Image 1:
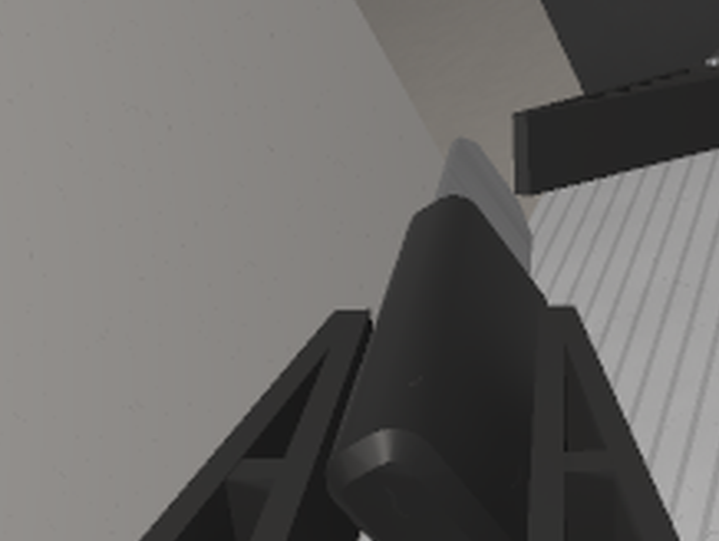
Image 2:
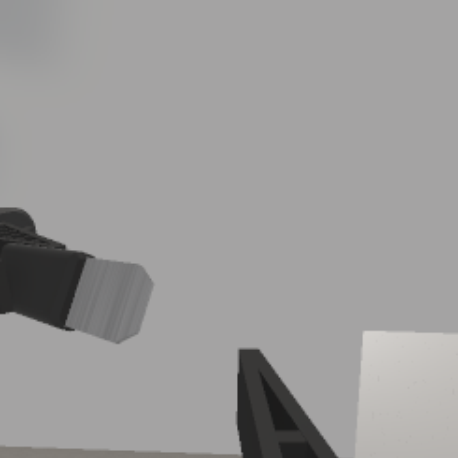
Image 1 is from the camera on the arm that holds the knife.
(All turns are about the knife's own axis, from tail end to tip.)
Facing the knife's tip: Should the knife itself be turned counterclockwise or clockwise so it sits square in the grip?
counterclockwise
